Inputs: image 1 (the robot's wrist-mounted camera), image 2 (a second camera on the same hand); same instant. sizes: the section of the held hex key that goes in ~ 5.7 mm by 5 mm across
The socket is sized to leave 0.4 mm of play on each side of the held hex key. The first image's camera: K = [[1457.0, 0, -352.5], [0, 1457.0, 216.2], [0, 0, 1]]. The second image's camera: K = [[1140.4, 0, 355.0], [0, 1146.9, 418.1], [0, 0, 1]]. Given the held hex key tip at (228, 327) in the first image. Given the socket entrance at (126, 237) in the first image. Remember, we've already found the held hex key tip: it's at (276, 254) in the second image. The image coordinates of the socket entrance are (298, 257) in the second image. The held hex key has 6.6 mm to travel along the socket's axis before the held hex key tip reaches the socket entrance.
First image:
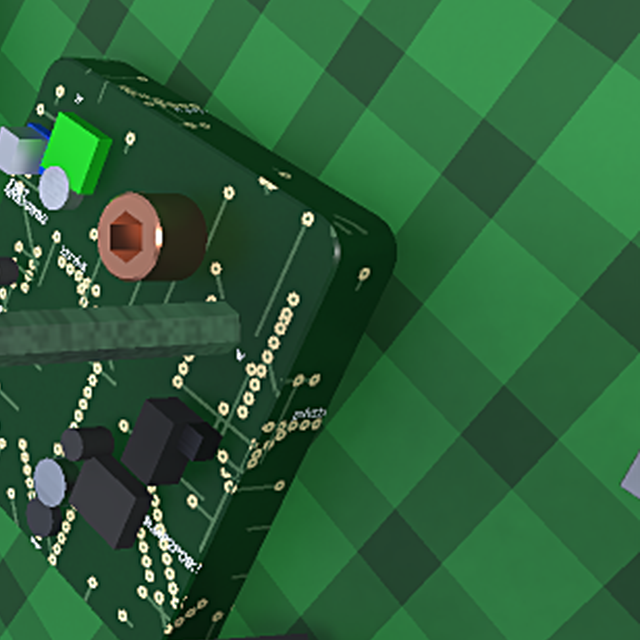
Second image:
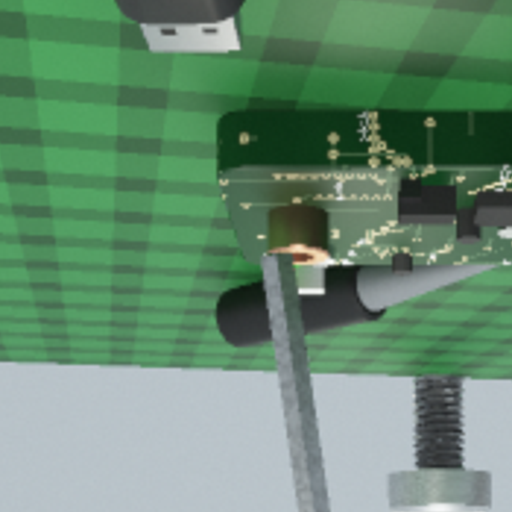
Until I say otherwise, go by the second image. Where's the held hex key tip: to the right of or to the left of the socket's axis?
Left

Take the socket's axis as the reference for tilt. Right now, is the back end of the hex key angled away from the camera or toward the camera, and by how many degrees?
Away from the camera, 10 degrees

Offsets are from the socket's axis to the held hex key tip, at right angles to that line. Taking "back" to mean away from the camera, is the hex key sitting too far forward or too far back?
too far forward

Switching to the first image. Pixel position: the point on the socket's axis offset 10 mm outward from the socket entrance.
(62, 236)

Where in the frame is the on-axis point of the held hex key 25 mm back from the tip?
(15, 338)

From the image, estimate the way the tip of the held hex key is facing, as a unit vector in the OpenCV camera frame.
[0.98, -0.03, 0.20]

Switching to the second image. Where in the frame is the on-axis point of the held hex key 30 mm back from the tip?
(304, 443)

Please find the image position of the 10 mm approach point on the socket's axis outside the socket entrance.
(298, 312)

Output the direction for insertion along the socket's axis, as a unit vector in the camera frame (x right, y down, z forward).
[0.00, -0.99, 0.14]

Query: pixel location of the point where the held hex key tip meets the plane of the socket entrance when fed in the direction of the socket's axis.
(276, 213)

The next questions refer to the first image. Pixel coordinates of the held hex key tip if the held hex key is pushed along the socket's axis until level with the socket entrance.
(273, 325)
